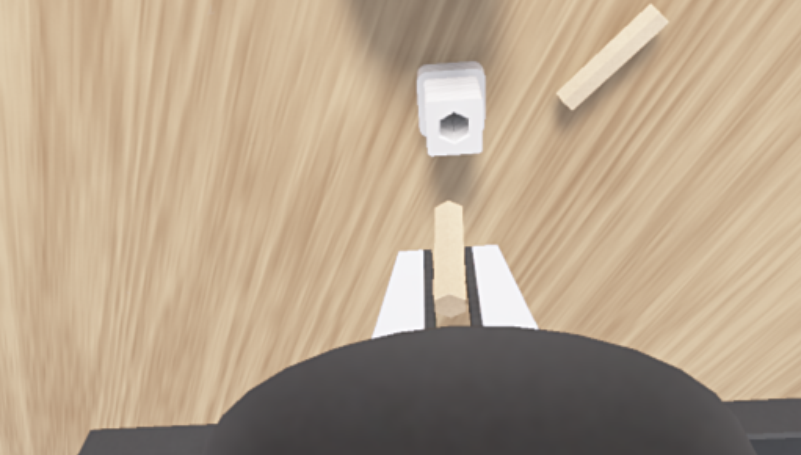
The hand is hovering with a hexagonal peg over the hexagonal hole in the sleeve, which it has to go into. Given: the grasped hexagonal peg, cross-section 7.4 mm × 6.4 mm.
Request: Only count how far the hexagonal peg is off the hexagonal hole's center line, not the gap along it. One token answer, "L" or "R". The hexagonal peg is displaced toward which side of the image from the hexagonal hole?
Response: L

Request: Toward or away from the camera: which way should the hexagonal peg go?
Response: Toward the camera

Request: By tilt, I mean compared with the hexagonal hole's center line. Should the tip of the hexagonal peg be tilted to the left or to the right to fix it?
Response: The tip should be tilted to the left.

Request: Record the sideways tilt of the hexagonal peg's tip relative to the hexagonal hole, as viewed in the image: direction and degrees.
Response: Right, 2.7°

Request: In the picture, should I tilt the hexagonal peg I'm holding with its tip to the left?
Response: Yes
